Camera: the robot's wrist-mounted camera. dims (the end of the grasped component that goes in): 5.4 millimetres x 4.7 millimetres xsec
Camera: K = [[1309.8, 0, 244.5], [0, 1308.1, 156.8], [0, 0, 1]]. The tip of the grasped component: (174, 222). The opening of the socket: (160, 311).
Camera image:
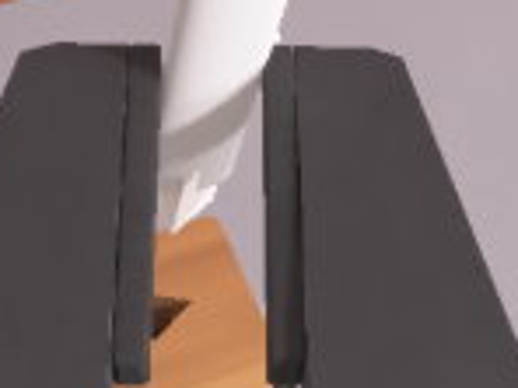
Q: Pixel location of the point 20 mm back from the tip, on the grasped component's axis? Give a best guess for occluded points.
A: (210, 87)

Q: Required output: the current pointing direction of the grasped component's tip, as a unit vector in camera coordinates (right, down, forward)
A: [-0.18, 0.55, 0.81]

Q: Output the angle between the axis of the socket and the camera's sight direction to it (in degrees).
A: 28

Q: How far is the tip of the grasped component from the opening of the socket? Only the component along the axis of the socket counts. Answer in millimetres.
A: 16.8 mm

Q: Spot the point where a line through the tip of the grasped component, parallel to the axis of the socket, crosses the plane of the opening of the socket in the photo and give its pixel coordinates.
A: (174, 311)

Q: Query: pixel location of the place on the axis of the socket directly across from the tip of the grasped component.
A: (158, 221)

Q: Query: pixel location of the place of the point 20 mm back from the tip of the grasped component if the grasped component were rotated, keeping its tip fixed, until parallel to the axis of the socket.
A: (173, 83)

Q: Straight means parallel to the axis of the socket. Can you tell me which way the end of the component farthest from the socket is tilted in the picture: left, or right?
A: Right

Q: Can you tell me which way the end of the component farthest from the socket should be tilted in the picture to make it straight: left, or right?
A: Left

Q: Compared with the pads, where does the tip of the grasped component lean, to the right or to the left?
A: left

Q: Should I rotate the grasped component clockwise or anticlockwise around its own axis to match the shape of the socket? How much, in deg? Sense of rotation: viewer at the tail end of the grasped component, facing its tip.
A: 2° anticlockwise
